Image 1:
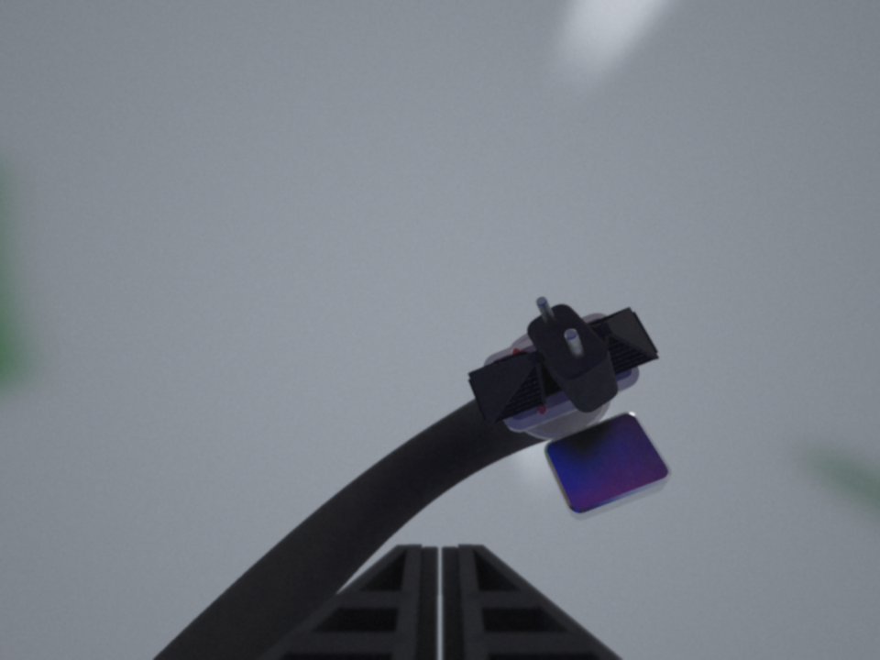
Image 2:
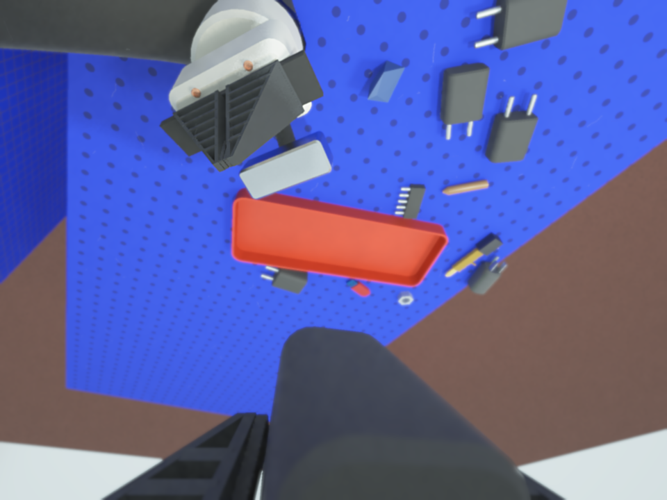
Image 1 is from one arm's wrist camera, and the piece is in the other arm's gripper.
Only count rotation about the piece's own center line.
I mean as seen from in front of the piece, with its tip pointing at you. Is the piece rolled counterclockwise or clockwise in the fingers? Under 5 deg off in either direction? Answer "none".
counterclockwise
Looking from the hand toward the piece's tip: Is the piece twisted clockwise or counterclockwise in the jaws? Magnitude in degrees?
9 deg clockwise
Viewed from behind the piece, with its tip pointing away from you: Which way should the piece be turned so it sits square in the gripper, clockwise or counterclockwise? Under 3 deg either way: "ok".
counterclockwise
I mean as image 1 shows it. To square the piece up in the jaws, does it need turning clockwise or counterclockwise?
clockwise
